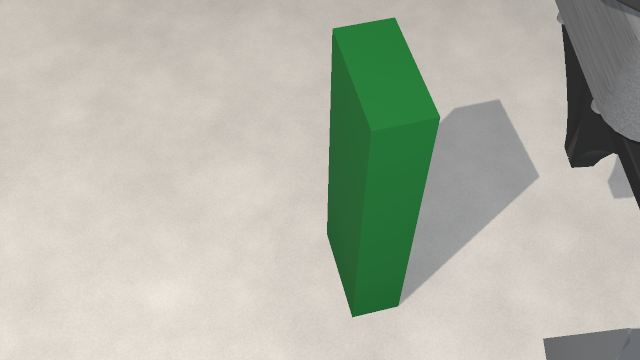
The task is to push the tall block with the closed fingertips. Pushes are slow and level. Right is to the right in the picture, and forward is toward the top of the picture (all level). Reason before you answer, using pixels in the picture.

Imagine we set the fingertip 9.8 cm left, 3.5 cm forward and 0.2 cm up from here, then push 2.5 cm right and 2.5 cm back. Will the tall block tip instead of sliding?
Center of mass: (370, 189)
Path: (287, 74) to (359, 128)
The push is 9.2 cm up, and the edge of the base is 2.3 cm past the center of mass.
Tipping takes table friction over about 0.2, and most tables have more.
Answer: Yes.
